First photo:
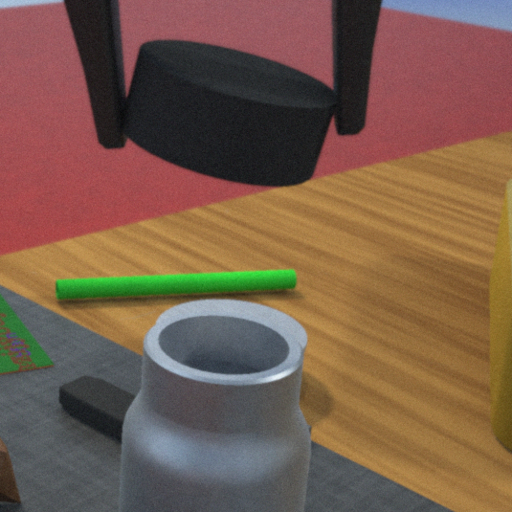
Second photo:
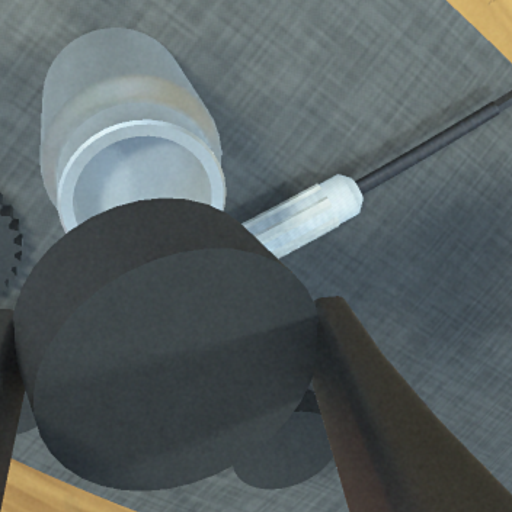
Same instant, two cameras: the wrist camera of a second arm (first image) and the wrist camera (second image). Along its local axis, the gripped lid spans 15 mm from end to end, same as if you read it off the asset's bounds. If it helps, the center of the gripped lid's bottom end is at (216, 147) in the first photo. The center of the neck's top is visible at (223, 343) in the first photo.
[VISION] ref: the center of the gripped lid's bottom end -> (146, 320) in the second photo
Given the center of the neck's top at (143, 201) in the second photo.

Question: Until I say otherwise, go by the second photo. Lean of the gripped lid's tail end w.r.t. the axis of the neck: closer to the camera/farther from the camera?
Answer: farther

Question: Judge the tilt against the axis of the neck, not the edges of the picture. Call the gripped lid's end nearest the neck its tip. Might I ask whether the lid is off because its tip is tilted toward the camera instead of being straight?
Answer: Yes

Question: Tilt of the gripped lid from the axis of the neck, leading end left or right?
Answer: left

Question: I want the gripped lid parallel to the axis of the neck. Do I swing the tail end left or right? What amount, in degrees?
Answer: 11 degrees left

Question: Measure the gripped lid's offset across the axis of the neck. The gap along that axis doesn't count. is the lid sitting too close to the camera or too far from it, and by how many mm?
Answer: too close to the camera, 1.5 mm
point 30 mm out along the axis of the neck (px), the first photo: (234, 207)
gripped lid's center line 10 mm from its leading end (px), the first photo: (230, 98)
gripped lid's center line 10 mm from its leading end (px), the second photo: (171, 359)
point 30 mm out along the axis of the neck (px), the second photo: (165, 280)
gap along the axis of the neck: 41.8 mm
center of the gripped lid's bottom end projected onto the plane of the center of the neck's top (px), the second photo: (120, 199)
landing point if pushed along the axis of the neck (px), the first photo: (202, 339)

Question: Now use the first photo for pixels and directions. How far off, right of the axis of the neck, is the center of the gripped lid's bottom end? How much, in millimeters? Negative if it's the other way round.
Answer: -4.4

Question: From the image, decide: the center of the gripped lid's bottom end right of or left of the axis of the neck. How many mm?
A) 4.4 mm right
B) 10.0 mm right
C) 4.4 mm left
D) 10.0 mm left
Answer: C
